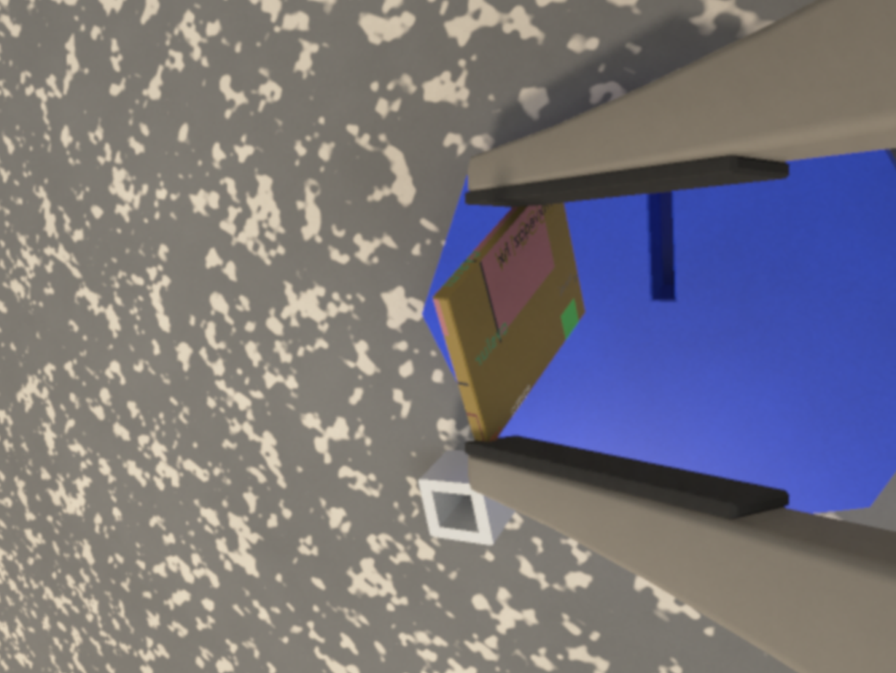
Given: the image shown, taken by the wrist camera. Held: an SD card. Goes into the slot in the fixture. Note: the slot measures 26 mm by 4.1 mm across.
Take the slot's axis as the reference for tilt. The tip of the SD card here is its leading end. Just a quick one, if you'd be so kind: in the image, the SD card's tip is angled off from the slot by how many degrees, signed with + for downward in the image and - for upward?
-20°
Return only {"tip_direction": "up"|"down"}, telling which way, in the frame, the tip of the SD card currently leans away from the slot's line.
{"tip_direction": "up"}
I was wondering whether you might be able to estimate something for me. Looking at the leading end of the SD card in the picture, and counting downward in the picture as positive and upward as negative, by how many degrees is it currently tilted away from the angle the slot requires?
-20°
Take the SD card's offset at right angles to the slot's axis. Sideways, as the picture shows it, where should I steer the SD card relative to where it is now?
Further right
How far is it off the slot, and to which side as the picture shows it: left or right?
4 mm to the left
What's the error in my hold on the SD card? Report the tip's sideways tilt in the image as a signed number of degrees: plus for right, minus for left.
4°
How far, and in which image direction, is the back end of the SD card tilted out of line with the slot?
4° to the left
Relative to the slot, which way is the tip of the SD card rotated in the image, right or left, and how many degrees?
Right, 4 degrees
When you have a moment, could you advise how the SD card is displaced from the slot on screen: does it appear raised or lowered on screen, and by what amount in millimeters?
Raised, 14 mm
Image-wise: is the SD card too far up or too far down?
Too far up
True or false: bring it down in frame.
True
